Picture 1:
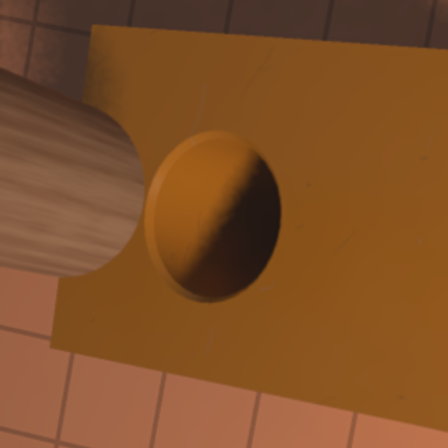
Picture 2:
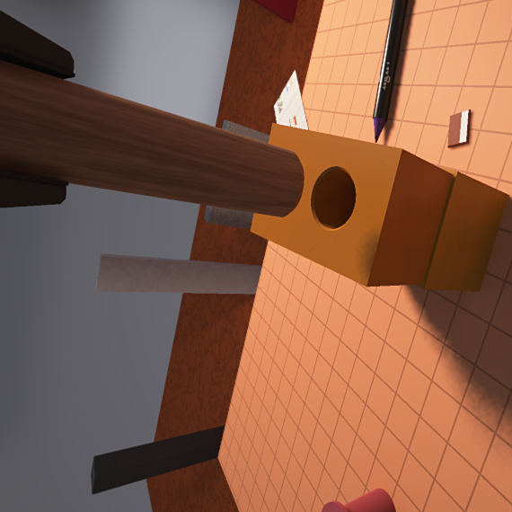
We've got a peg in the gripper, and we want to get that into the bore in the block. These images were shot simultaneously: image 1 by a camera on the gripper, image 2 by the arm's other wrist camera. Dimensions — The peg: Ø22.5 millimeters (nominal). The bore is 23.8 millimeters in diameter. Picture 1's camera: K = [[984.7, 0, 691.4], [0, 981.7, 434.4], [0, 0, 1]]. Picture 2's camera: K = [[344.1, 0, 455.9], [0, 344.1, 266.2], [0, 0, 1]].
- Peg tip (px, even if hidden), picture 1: (75, 193)
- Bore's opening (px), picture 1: (211, 217)
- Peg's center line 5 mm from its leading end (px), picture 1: (45, 184)
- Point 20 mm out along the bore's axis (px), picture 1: (90, 185)
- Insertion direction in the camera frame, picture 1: [0.31, -0.01, 0.95]
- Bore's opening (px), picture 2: (332, 198)
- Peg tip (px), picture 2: (291, 185)
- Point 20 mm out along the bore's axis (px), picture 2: (285, 187)
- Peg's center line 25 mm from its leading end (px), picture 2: (202, 164)
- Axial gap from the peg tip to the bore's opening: 20 mm
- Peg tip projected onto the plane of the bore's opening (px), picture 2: (337, 196)
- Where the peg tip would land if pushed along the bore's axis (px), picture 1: (197, 223)
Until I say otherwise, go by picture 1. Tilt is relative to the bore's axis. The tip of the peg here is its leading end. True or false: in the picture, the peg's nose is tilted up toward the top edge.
False
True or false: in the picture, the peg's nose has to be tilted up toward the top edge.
True
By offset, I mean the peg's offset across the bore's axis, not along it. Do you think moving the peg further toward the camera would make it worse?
No
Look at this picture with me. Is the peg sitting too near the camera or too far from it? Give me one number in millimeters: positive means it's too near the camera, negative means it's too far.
-2 mm
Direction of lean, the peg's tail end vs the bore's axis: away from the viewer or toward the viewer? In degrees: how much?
10° toward
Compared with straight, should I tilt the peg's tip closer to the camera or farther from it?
Closer to the camera.
